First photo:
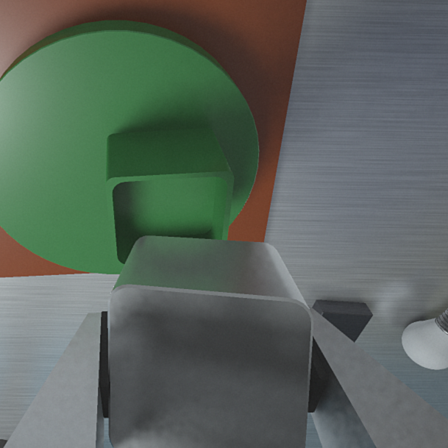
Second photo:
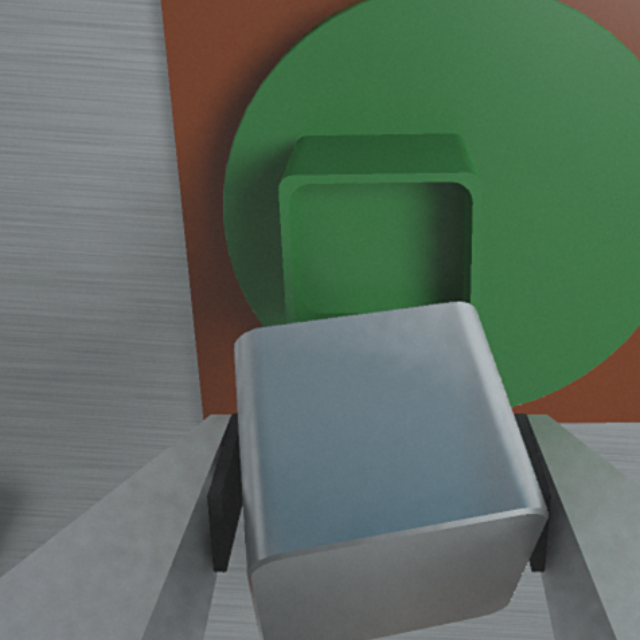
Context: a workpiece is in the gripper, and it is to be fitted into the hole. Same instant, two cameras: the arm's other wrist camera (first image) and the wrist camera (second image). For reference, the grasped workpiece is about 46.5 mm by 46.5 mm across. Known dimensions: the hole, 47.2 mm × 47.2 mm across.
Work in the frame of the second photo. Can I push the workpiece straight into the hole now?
Not yet. Swing the workpiece's back end 11° to the left and 25° nearer to the camera, pivoting on its leading end. Move the workpiece 5.3 mm to the right and 3.8 mm nearer to the camera. Then push it straight in.
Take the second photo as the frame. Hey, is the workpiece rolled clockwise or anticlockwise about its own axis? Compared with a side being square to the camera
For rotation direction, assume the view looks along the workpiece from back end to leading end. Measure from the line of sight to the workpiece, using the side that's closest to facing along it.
clockwise
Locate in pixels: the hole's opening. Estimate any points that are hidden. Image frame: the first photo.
(169, 224)
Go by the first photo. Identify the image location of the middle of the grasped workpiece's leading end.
(202, 305)
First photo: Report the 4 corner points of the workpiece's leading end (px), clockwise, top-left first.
(135, 235), (278, 244), (271, 377), (134, 360)
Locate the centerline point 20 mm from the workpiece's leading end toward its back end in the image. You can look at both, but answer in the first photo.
(202, 338)
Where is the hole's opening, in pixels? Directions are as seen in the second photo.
(381, 267)
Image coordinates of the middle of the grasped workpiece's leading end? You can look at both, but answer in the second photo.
(356, 381)
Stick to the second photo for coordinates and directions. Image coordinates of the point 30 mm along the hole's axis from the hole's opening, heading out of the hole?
(382, 325)
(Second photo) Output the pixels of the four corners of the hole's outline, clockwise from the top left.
(287, 184), (473, 181), (469, 344), (296, 347)
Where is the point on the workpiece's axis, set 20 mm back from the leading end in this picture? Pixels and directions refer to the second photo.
(374, 475)
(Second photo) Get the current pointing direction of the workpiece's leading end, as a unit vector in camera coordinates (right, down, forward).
[-0.19, -0.66, 0.73]
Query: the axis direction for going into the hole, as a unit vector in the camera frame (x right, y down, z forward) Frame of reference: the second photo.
[0.00, -0.30, 0.96]
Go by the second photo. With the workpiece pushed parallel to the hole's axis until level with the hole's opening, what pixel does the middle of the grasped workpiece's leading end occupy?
(361, 280)
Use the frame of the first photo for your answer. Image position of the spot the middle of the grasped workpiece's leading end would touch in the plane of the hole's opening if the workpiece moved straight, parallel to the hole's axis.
(181, 217)
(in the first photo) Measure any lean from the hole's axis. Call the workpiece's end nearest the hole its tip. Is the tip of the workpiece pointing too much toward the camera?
No
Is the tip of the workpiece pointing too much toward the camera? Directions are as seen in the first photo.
No
